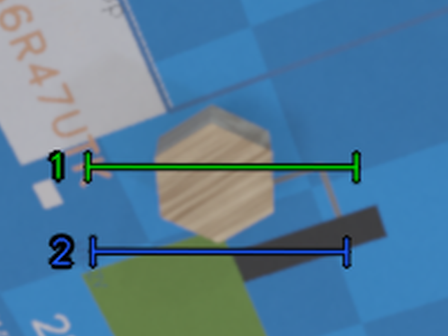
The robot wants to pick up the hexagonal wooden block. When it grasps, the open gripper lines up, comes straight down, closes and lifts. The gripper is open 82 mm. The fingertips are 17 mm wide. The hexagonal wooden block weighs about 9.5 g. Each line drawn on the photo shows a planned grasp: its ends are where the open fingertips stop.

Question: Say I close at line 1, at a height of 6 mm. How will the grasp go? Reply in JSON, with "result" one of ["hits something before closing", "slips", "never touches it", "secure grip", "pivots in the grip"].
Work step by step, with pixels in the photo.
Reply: Open fingertips: (87, 166) and (356, 167)
Way in: clear.
The fingers overlap it by 10 mm from their tips.
Width at the pads: 34 mm
Once gripped, the pads press on it head-on.
Weight: about 9.5 g
Center of mass: (215, 173), 2 mm horizontally from the middle of where it's gripped
The pads can hold that.
Answer: {"result": "secure grip"}
